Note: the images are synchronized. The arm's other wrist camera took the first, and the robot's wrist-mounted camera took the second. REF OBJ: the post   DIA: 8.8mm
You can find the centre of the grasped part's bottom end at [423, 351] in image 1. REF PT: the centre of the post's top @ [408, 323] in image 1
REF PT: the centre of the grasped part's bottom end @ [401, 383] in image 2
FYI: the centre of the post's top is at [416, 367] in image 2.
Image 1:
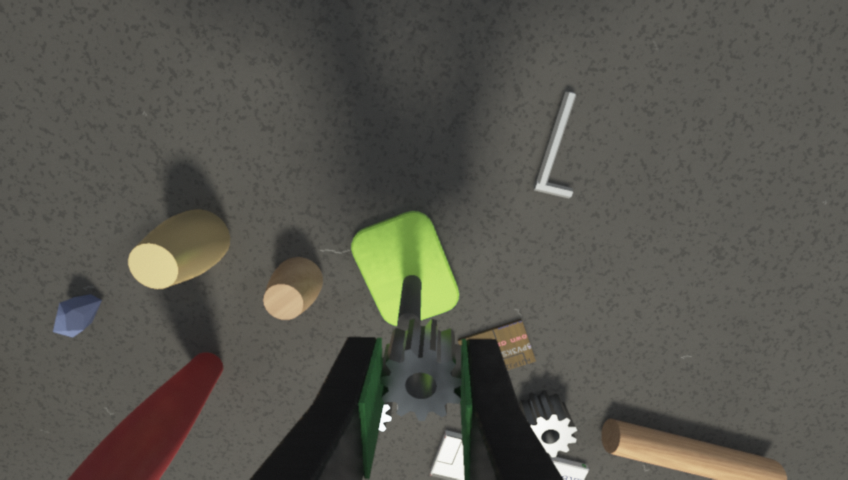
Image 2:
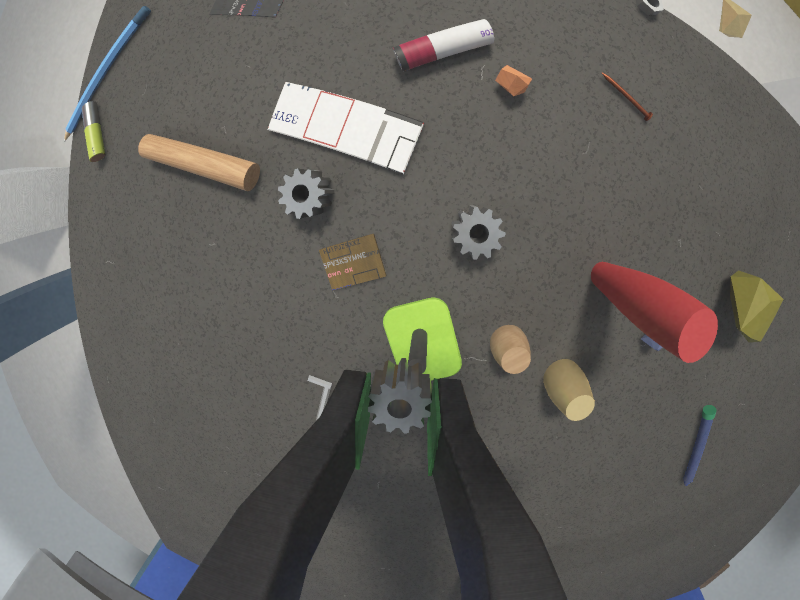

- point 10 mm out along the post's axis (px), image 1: [407, 338]
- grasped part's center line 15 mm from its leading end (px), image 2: [399, 405]
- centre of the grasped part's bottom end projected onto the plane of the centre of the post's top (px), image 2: [404, 364]
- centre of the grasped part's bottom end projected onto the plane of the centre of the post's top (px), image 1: [424, 325]
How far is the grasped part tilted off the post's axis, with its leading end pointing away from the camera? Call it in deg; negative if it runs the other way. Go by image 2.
0
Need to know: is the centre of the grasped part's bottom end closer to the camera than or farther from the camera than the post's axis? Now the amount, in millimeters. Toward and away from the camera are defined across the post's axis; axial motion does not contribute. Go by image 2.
closer, 1 mm
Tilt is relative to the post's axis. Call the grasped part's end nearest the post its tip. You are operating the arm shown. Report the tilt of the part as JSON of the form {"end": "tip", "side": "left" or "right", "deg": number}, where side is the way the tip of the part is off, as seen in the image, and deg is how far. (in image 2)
{"end": "tip", "side": "left", "deg": 2}
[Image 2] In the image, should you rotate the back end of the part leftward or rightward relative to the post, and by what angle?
Leftward, 2°
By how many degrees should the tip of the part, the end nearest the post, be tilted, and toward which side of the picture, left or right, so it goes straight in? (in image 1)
2° to the left
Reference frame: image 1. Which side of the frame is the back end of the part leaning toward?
Left
